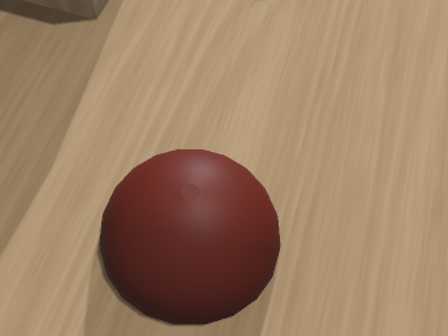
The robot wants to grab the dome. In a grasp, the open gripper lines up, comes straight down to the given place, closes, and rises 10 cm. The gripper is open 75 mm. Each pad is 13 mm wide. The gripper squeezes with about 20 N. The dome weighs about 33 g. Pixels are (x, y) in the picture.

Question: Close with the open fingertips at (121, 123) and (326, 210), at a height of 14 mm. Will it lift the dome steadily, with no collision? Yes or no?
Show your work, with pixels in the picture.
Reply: Way in: clear.
The fingers overlap it by 11 mm from their tips.
They meet a corner or a slope.
That's too steep for friction to hold.
Answer: No
